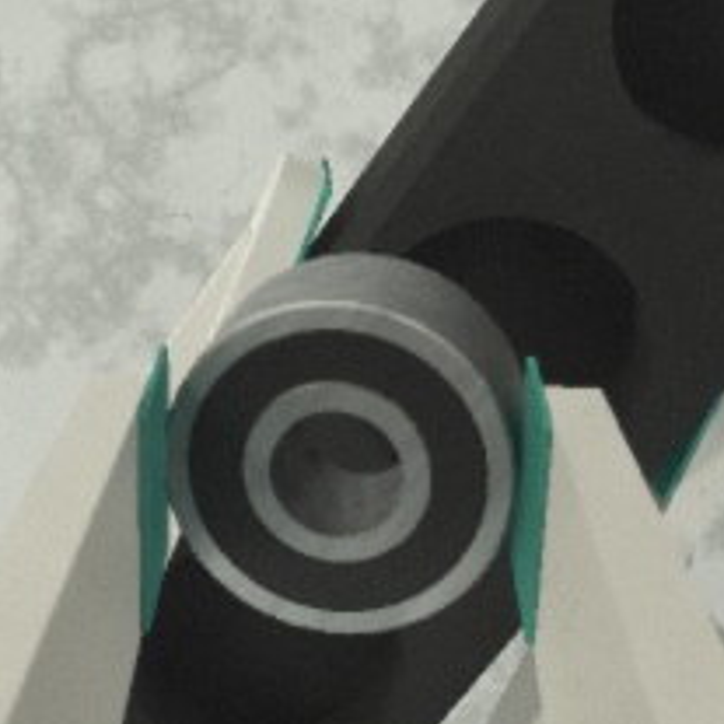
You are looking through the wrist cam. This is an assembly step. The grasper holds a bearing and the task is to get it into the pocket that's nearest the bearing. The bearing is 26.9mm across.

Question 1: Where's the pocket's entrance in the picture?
(500, 365)
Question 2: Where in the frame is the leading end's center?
(362, 415)
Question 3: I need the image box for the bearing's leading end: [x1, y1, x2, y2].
[202, 253, 528, 565]
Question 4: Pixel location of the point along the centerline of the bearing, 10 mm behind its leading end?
(342, 460)
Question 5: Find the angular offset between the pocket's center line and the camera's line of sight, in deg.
19°
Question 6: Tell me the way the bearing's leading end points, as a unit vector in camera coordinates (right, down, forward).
[0.18, -0.41, 0.89]
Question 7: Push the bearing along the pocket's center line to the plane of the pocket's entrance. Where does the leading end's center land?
(363, 333)
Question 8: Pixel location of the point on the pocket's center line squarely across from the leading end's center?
(517, 450)
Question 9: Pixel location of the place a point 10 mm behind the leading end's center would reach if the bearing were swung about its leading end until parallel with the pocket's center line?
(362, 461)
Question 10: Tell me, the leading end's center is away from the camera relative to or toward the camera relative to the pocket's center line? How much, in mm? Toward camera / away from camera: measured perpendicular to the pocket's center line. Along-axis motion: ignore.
toward, 4.4 mm
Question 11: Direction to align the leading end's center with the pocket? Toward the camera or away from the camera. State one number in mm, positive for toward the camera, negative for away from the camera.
-4.4
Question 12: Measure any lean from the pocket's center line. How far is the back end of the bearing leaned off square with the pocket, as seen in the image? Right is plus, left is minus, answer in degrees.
-8°
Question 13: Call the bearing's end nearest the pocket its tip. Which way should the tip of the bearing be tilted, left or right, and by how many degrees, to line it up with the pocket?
Left, 8 degrees
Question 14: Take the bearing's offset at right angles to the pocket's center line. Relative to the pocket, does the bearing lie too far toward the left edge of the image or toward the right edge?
It lies too far toward the left edge.
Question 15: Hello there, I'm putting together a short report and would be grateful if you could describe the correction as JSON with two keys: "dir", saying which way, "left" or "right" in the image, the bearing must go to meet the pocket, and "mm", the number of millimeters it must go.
{"dir": "right", "mm": 12.2}
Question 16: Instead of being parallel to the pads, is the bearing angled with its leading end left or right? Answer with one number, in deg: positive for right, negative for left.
+9
